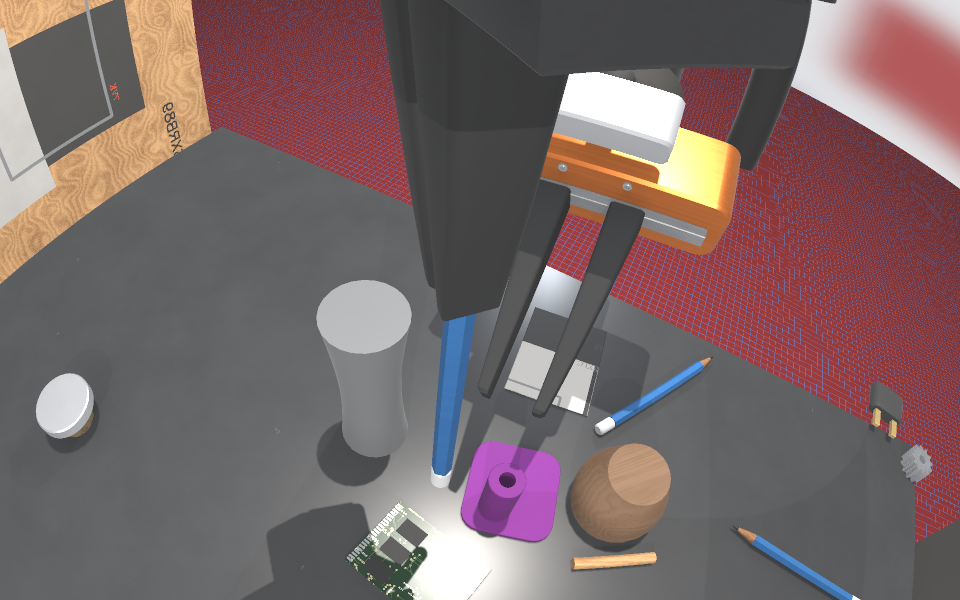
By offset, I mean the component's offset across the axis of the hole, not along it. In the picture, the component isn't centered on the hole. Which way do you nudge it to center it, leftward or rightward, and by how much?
Rightward, 28.8 mm
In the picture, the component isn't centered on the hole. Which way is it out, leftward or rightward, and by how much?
Leftward, 28.8 mm
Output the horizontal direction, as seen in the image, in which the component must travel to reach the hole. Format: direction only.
right
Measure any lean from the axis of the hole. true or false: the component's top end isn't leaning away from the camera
false
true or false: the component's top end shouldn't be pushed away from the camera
true
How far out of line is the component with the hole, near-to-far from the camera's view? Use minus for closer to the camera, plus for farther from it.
-23.8 mm
